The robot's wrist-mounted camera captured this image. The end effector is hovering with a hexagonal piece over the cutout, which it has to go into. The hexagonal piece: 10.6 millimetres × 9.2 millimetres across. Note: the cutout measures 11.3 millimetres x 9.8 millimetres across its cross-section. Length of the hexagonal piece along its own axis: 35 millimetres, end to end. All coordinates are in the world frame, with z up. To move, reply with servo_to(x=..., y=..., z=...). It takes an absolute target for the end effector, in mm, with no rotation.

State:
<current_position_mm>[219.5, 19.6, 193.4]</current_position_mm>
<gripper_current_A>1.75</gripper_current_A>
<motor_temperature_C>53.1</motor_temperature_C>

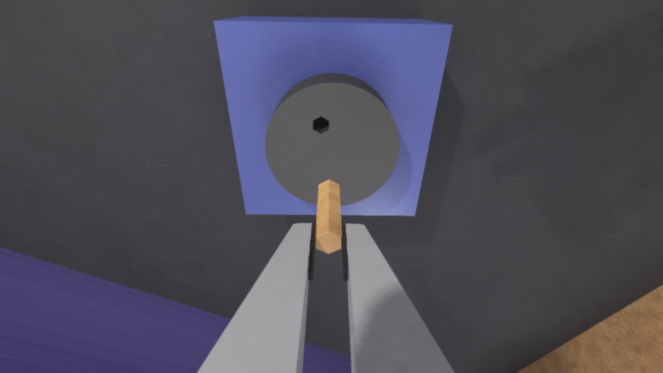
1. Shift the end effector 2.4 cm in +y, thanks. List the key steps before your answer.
Now at [219.5, 19.6, 193.4]
Move by [0.0, 24.0, 0.0]
x: 219.5 + 0.0 = 219.5
y: 19.6 + 24.0 = 43.6
z: 193.4 + 0.0 = 193.4
Answer: servo_to(x=219.5, y=43.6, z=193.4)
